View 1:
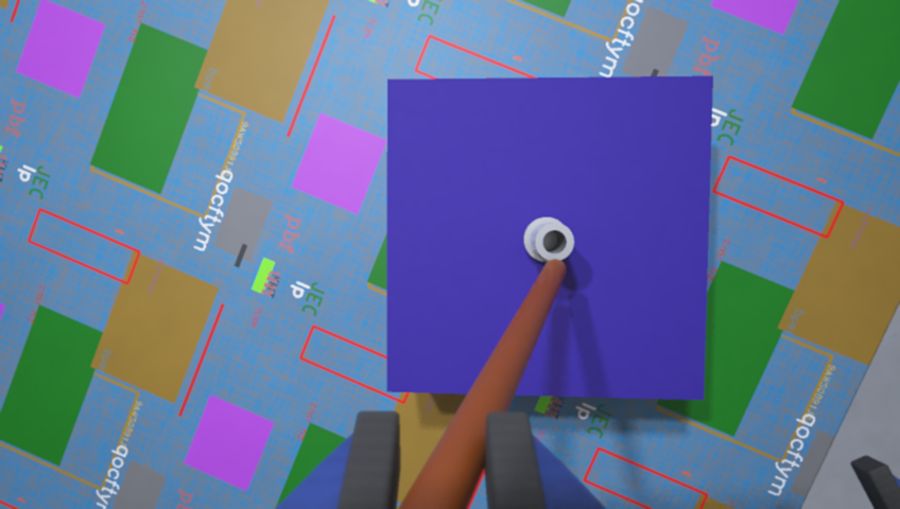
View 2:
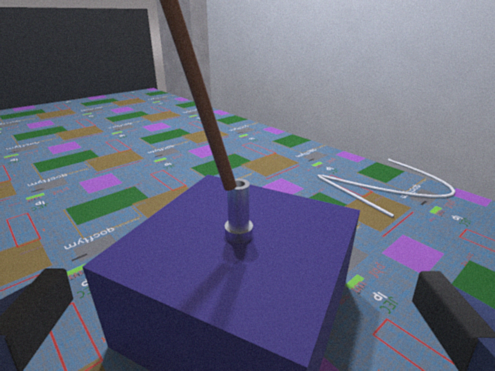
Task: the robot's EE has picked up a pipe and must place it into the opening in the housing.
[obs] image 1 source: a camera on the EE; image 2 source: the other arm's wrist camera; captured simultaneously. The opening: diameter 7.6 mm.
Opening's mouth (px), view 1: (554, 241)
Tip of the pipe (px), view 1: (555, 269)
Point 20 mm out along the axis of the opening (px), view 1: (562, 244)
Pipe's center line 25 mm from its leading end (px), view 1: (545, 289)
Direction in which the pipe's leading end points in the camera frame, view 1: [0.28, -0.19, 0.94]
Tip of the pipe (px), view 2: (230, 187)
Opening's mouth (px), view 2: (238, 183)
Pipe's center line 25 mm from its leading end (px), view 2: (216, 143)
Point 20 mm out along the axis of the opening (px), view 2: (237, 149)
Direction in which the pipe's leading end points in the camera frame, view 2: [0.25, 0.84, 0.49]
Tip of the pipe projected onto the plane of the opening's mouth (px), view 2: (230, 190)
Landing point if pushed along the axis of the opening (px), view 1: (554, 269)

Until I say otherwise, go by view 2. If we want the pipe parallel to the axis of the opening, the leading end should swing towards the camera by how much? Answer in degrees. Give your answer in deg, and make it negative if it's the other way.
1

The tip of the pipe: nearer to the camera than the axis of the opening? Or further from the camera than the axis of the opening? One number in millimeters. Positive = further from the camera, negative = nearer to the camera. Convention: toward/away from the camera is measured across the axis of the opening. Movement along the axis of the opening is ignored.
-8

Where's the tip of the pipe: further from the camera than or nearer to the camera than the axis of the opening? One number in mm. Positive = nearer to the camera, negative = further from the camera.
8

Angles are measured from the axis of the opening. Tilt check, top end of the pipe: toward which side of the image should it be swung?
Right
